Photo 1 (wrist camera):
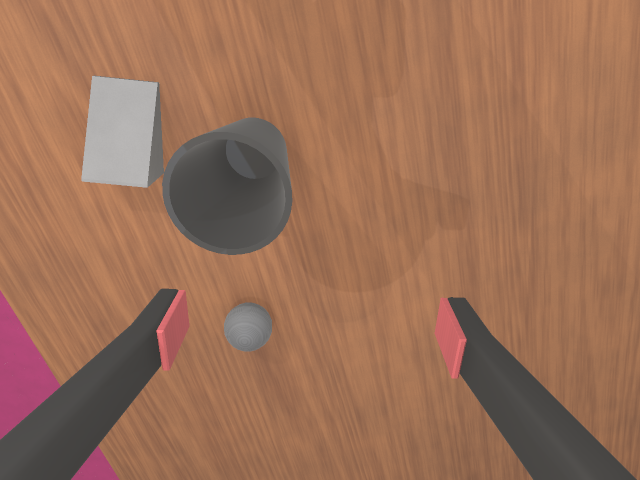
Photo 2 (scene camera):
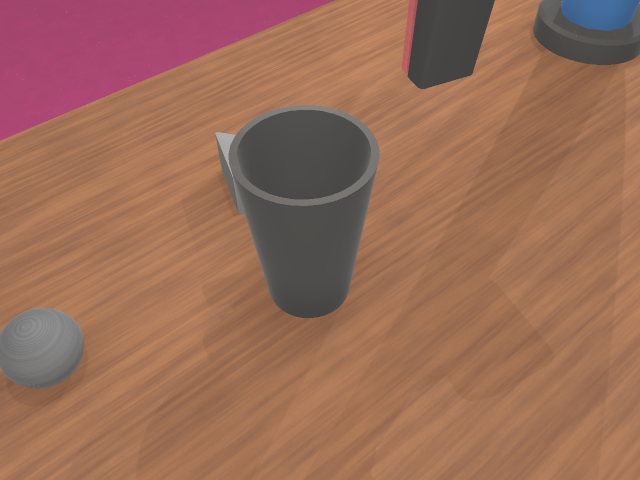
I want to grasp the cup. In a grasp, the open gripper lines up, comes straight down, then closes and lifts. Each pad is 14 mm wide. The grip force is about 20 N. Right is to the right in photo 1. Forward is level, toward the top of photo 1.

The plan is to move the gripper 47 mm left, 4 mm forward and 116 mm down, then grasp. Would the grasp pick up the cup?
Yes

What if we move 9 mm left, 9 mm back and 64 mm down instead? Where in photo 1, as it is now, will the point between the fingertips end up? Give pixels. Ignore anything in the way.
[295, 246]

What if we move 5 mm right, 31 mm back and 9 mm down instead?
[327, 369]
